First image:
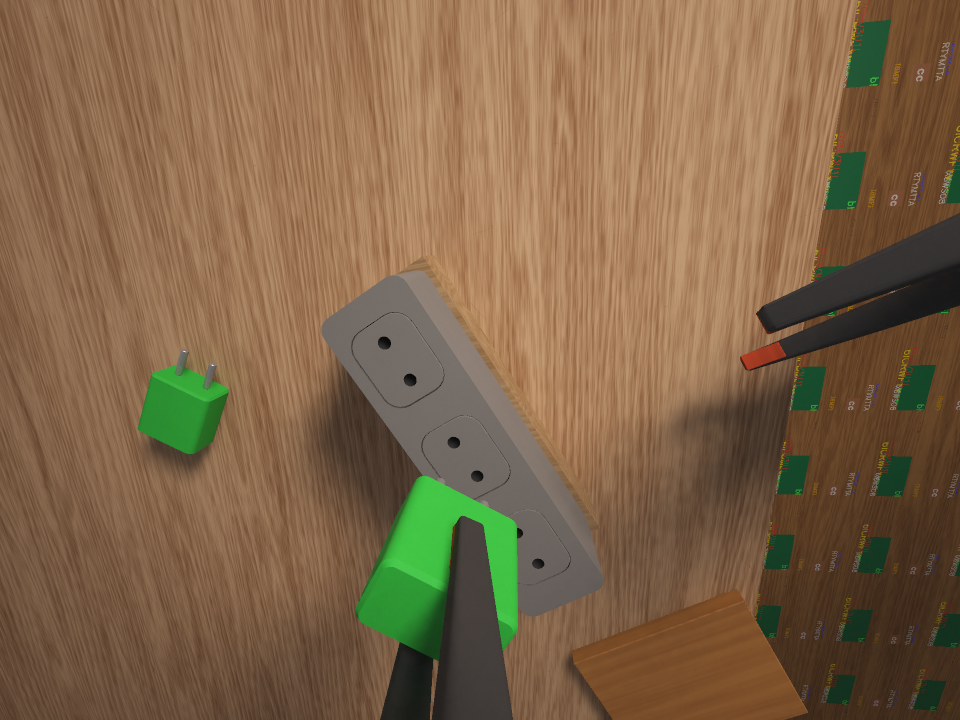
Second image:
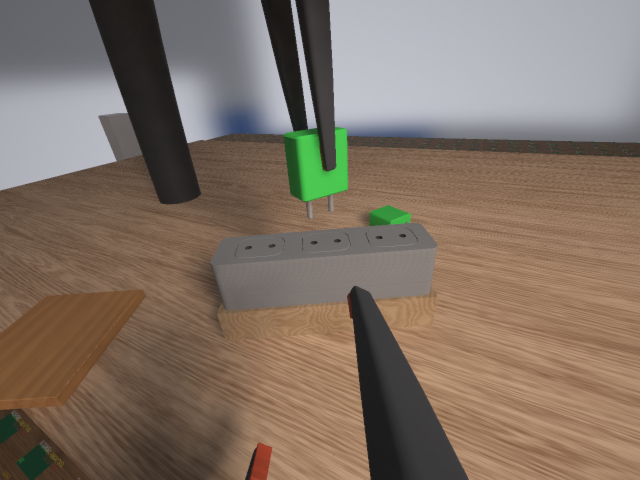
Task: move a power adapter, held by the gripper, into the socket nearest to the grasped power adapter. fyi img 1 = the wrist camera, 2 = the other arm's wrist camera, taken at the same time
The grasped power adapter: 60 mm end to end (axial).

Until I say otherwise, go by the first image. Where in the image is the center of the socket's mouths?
(465, 459)

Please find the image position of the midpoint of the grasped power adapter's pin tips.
(461, 493)

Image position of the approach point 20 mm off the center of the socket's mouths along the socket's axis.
(460, 483)

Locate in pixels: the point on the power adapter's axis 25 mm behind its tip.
(453, 534)

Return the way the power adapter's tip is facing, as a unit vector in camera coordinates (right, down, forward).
[0.11, -0.27, 0.96]

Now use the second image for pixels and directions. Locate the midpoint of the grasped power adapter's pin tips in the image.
(320, 214)

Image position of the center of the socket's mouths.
(325, 241)

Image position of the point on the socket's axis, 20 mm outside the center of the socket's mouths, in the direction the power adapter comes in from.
(324, 219)

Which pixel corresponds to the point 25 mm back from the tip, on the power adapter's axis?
(318, 182)

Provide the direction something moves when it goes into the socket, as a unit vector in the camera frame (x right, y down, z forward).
[0.07, 0.86, 0.50]

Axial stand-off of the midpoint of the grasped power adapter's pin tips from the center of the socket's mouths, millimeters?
24 mm

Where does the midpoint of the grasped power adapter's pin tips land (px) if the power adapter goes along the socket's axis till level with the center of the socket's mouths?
(322, 241)

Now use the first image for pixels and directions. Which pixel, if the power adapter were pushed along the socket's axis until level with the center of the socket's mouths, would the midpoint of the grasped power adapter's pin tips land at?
(468, 463)

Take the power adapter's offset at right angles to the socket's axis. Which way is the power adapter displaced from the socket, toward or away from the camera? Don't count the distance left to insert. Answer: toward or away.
away

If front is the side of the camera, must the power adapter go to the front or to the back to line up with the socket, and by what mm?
To the front, 2 mm.

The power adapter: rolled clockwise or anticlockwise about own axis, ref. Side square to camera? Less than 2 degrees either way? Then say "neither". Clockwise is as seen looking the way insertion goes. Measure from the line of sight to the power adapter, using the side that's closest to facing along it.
clockwise

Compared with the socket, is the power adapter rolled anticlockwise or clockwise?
anticlockwise
